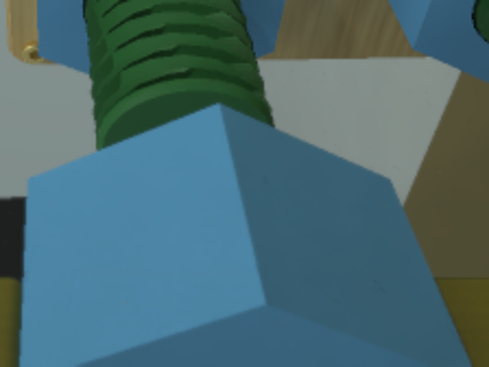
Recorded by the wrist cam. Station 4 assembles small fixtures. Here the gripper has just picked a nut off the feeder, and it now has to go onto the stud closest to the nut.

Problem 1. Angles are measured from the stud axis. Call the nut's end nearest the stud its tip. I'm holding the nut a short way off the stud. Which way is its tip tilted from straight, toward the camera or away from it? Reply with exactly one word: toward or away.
away
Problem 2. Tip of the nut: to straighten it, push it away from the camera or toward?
Toward
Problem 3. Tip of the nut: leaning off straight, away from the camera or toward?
Away
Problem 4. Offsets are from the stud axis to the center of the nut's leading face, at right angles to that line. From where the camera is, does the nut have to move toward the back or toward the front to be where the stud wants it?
back
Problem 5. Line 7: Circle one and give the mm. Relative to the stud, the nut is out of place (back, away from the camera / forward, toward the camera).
Forward, toward the camera, 2 mm
